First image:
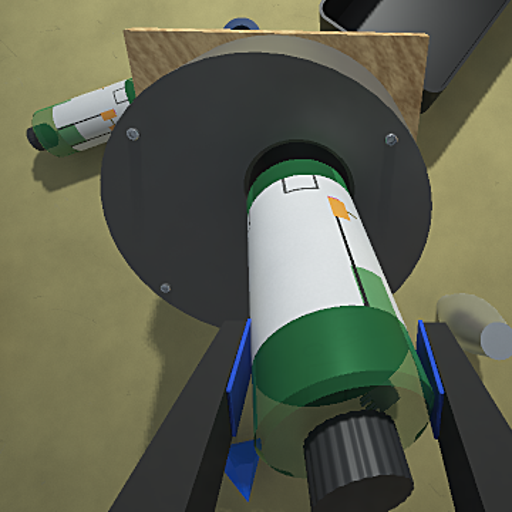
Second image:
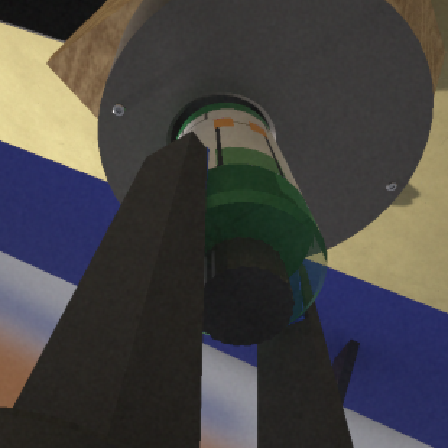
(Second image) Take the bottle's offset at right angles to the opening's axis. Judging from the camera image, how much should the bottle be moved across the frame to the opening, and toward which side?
1.1 mm toward the left
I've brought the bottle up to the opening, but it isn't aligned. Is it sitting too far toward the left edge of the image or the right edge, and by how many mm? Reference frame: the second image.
The right edge, 1.1 mm
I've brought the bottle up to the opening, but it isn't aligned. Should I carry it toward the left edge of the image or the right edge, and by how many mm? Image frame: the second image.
The left edge, 1.1 mm
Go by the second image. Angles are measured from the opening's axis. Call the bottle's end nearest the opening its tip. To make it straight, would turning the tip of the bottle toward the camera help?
Yes
